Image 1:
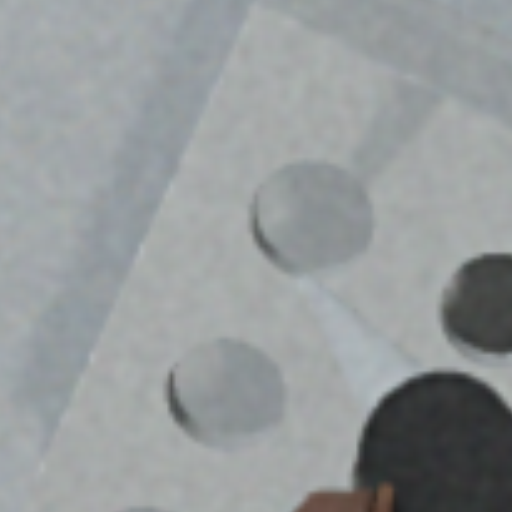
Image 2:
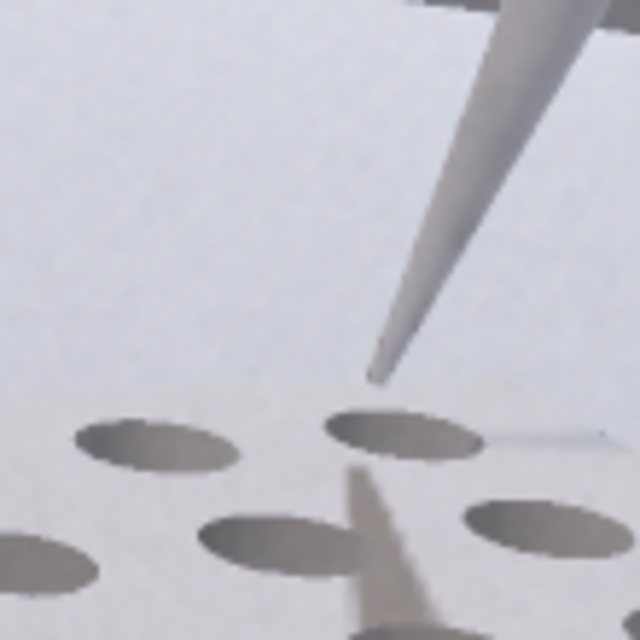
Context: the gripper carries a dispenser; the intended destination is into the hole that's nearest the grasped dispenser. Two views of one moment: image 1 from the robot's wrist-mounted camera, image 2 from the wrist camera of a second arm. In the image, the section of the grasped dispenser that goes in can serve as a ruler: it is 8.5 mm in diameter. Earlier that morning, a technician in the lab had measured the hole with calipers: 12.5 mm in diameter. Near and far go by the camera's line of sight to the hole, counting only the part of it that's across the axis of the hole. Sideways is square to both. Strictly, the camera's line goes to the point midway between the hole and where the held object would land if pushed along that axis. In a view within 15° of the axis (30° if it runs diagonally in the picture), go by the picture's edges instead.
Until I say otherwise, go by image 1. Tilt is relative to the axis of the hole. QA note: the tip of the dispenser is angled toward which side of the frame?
Left
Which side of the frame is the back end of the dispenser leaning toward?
Right
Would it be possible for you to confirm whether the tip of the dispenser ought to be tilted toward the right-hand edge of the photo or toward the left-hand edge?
It ought to be tilted toward the right-hand edge.
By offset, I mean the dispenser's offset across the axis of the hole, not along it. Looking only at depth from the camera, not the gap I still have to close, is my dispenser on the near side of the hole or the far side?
It's on the far side.
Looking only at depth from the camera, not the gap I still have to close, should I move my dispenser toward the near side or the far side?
Toward the near side.
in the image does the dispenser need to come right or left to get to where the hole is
left
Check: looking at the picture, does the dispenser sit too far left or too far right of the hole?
Too far right
